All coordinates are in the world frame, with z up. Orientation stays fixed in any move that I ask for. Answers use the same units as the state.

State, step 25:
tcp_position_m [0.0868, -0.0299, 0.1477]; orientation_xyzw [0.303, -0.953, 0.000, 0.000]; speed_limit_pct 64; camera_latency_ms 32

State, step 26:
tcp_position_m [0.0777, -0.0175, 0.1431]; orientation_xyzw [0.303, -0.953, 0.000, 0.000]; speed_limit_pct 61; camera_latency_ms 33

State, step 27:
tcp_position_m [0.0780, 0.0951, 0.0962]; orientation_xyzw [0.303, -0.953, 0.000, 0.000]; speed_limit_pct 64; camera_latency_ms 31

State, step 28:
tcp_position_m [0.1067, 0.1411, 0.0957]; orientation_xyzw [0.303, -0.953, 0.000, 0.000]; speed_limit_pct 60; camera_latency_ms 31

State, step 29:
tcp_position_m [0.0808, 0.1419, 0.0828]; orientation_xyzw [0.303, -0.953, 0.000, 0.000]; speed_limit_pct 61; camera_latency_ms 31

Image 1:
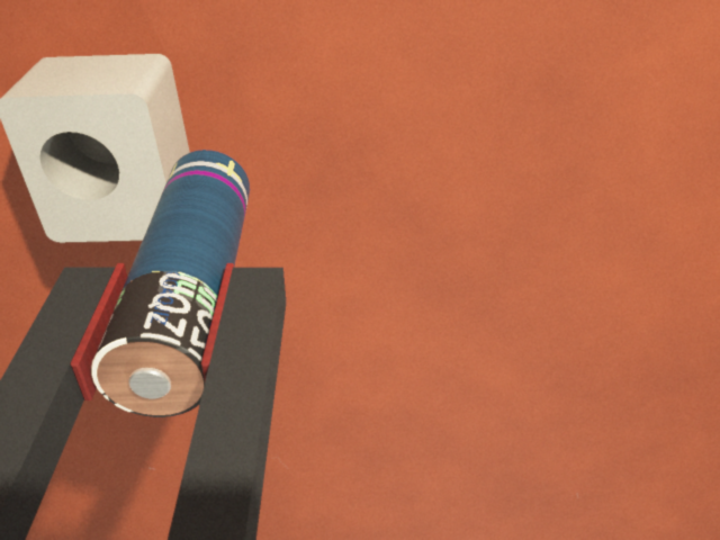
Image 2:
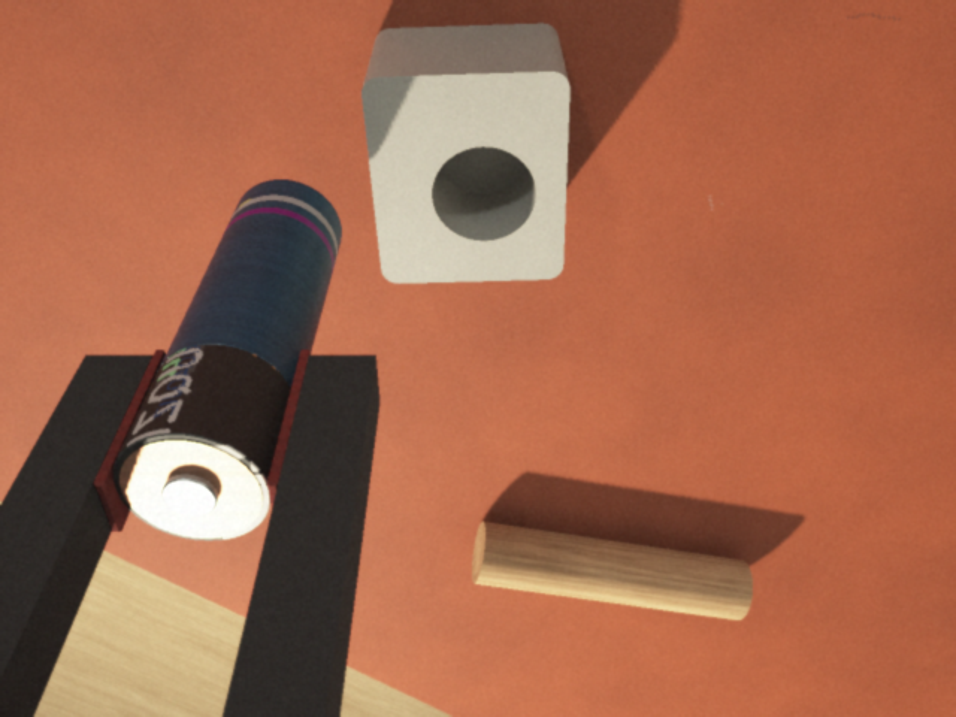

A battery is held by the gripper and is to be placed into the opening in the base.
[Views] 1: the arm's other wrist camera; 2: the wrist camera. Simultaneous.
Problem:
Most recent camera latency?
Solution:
31 ms
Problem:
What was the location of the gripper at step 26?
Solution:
[0.0777, -0.0175, 0.1431]
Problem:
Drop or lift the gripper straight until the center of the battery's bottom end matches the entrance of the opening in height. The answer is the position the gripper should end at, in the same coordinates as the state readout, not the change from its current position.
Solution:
[0.0808, 0.1419, 0.0716]
